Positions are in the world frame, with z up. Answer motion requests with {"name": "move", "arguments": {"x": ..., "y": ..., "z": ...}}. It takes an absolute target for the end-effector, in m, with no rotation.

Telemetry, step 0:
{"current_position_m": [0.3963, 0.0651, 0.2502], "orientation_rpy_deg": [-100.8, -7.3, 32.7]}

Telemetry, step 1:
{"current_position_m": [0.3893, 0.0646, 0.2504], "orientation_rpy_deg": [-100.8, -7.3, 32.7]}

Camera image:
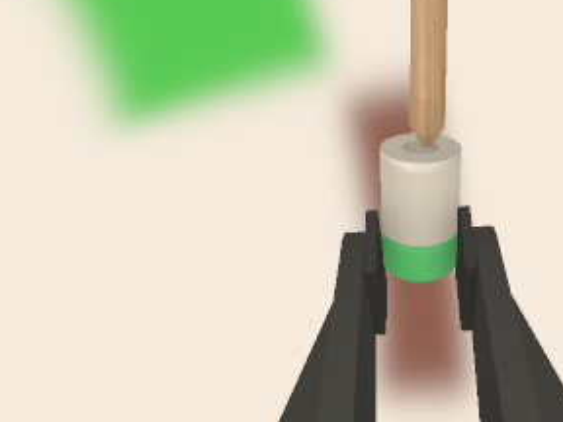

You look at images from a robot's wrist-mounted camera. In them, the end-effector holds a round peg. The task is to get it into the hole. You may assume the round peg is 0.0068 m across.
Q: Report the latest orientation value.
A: [-100.8, -7.3, 32.7]

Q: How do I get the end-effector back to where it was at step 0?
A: {"name": "move", "arguments": {"x": 0.3963, "y": 0.0651, "z": 0.2502}}
